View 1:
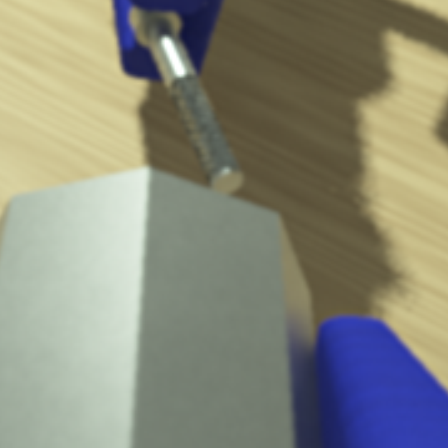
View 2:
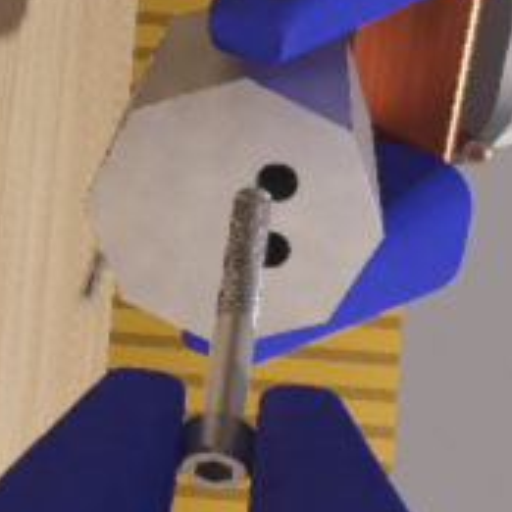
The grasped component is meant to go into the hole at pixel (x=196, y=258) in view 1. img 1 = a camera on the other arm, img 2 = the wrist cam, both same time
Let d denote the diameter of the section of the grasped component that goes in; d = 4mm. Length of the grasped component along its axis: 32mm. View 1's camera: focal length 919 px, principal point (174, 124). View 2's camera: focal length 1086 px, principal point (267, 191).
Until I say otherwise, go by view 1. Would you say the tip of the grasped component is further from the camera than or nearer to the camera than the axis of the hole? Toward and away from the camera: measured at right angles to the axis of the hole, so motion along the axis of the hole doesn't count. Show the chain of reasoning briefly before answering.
View 1: tip at (227, 183), hole at (196, 258)
View 2: tip at (253, 199), hole at (276, 182)
Let g be the gap along the axis, d the offset away from view 1's camera, and s the offset to the right in view 1
s ≈ 3.3 mm
In view 1 it looks 8.3 mm out along the axis: 0.8 g - 0.6 d + 0.01 s = 8.3
In view 2 it looks -2.3 mm across the axis (right is positive): -0.99 d + 0.12 s = -2.3
Solving: g = 12.4 mm, d = 2.7 mm
Answer: Further
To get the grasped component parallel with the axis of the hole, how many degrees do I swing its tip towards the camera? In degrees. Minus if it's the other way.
1
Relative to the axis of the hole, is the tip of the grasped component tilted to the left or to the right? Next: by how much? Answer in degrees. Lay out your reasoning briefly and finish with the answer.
Tip at (227, 183)
30 mm back along its center line: (154, 21)
If it were straight, that would be at (225, 16)
The difference has a component of 69.9 px to the left
At about 7.42 px/mm, that's 69.9 / 7.42 = 9.4 mm
Its rear end leans asin(9.4 / 30) = 18° that way, so its tip points to the right
Answer: 18° right
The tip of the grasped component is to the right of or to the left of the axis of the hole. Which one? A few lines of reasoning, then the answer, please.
Tip at (227, 183), hole at (196, 258)
Gap along the axis ≈ 12.4 mm
Pushed straight in, it lands at (229, 274)
Its miss has a component of 32.9 px to the right
Scale that way ≈ 9.86 px/mm
Offset = 32.9 / 9.86 = 3.3 mm
Answer: Right
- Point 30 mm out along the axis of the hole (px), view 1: (199, 61)
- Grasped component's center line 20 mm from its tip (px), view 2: (230, 353)
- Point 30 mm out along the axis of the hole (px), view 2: (265, 322)
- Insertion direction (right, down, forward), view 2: [0.04, -0.43, 0.90]
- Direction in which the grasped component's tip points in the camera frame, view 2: [0.09, -0.69, 0.72]
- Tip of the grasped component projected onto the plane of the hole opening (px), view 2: (259, 152)
